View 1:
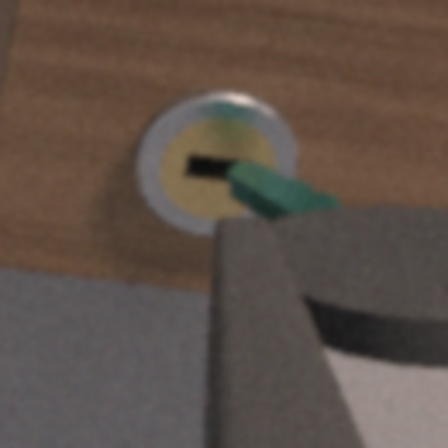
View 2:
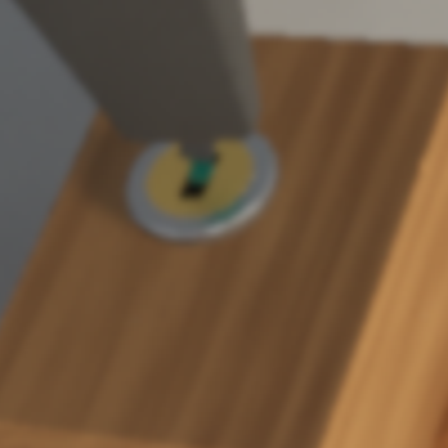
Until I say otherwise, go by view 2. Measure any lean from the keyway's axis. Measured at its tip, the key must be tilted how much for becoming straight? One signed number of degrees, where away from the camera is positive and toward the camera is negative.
-20°

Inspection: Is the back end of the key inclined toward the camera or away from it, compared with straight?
The back end is inclined 20° toward the camera.

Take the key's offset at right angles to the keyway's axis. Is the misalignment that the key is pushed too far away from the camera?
No

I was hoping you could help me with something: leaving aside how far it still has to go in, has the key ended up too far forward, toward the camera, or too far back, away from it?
forward

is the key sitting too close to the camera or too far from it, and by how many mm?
too close to the camera, 2.6 mm

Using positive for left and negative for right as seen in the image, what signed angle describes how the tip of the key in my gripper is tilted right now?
12°

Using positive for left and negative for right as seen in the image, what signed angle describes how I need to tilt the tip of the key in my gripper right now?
-12°

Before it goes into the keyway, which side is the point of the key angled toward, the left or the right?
It's angled toward the left.

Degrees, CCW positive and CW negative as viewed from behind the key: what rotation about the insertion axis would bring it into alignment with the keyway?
-8°

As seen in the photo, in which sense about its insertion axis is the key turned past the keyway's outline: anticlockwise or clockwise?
anticlockwise
